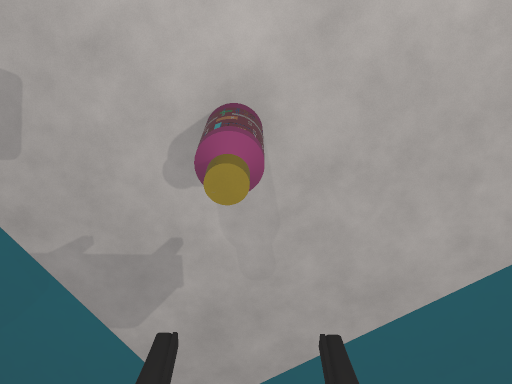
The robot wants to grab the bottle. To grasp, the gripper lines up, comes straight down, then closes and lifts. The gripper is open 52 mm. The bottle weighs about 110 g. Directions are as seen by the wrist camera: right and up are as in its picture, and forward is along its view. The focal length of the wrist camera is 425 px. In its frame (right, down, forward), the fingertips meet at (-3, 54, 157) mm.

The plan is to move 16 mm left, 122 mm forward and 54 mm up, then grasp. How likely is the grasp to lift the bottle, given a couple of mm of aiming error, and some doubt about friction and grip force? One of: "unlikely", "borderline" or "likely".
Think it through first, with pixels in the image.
Open fingertips: (187, 191) and (266, 192)
Their height above the table: 90 mm
Way in: clear.
The fingers overlap it by 18 mm from their tips.
They meet a corner or a slope.
That's too steep for friction to hold.
Answer: unlikely
